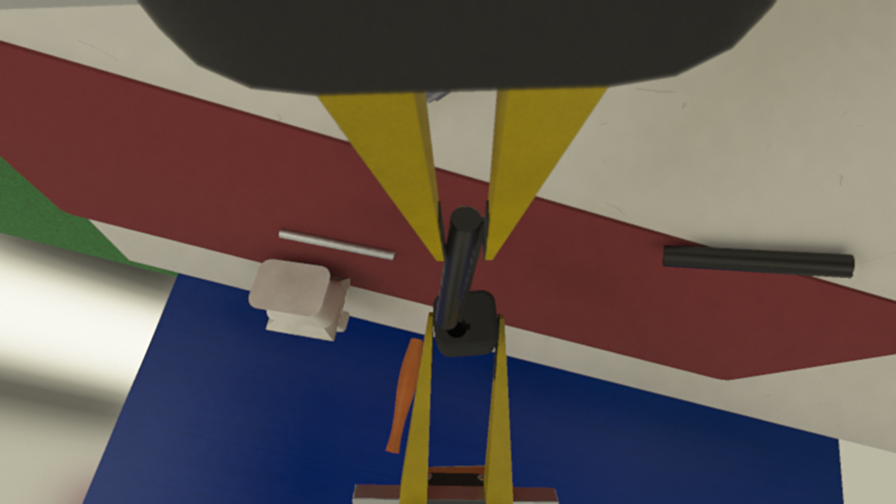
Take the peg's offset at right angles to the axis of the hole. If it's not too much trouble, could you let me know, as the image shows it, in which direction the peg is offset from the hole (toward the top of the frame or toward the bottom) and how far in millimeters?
Toward the bottom of the frame, 2 mm

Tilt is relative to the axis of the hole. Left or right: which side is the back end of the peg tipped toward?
Right

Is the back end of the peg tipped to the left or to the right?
right

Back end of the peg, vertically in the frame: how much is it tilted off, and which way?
10°, up

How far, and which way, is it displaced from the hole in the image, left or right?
4 mm left

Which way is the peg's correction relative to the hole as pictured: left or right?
Right
